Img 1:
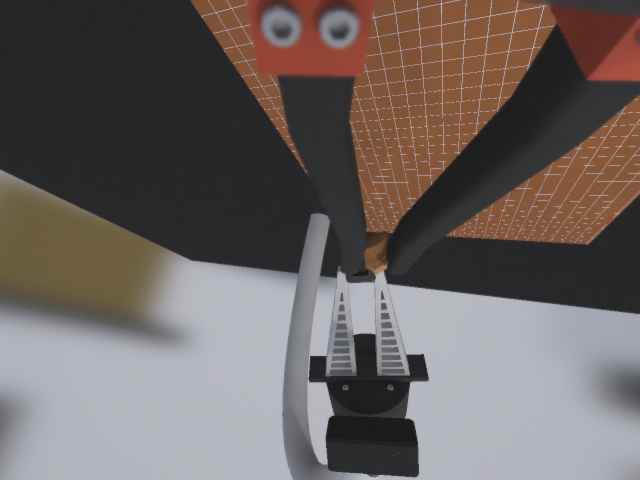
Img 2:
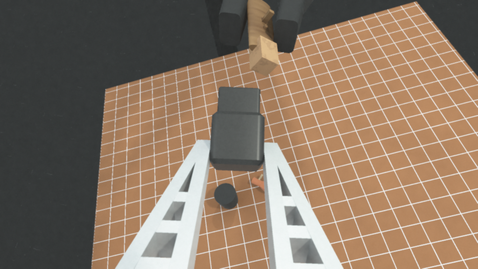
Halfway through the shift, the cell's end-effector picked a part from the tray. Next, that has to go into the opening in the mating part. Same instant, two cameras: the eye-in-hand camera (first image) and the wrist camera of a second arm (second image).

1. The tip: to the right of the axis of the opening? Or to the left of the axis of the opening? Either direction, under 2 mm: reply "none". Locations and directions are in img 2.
Right
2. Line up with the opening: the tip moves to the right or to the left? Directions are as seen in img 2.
Left
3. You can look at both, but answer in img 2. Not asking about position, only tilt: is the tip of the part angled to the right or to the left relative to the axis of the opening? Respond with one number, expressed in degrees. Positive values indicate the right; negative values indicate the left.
4
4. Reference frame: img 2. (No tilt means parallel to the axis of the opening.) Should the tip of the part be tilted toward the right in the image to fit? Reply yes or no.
no
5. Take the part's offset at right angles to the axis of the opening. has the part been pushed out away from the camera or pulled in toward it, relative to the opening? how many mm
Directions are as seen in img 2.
pushed out away from the camera, 1.0 mm
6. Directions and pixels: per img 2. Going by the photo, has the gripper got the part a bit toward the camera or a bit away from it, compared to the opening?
A bit away from the camera, 1.0 mm.
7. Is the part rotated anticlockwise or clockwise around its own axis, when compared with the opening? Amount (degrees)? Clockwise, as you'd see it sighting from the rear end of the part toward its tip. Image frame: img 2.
Anticlockwise, 31°
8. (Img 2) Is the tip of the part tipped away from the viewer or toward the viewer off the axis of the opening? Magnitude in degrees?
Toward, 17°
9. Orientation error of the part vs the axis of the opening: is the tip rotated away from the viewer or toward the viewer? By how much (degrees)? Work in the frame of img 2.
Toward, 17°
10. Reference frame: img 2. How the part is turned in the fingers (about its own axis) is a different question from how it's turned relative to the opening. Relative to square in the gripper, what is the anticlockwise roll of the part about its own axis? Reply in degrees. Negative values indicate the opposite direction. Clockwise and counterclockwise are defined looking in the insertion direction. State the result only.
32
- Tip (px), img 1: (377, 265)
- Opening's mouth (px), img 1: (360, 268)
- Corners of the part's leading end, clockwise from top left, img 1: (366, 264), (379, 256), (387, 267), (375, 276)
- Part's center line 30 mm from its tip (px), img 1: (375, 243)
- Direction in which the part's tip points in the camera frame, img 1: [0.21, 0.34, 0.92]
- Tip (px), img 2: (264, 67)
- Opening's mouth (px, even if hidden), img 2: (239, 94)
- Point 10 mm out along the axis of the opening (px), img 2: (240, 66)
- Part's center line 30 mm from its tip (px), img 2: (259, 10)
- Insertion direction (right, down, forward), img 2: [-0.04, 0.97, -0.25]
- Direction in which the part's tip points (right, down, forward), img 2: [0.02, 0.85, -0.53]
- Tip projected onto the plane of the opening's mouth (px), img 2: (263, 96)
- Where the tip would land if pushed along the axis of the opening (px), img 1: (376, 265)
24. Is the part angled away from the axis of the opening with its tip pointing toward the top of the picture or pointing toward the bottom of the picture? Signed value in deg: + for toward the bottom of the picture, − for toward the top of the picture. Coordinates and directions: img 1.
17
